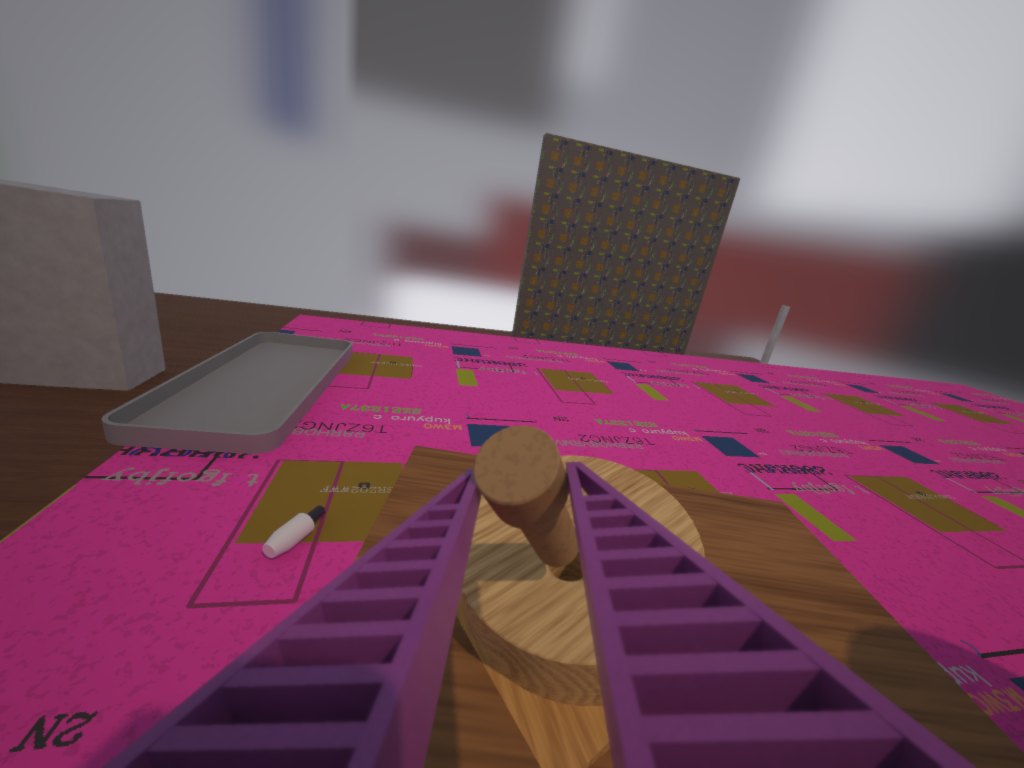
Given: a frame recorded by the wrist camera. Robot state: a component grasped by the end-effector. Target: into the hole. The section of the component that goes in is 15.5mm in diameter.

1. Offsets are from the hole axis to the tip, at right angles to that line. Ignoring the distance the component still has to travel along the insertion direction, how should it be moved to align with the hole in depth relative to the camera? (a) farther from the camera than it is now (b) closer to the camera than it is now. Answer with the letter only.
a
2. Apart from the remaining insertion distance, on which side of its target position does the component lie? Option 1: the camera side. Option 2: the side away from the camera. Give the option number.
1
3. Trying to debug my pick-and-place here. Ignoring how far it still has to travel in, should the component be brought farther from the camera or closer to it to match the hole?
Farther
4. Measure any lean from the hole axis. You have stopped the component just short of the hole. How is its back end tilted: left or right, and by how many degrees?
Left, 9°
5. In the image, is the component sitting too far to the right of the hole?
No
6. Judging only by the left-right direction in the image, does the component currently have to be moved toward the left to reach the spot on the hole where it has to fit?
No
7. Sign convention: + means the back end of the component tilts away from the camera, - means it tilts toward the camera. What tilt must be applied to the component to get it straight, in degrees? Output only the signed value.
+20
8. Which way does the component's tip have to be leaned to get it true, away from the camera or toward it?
Toward
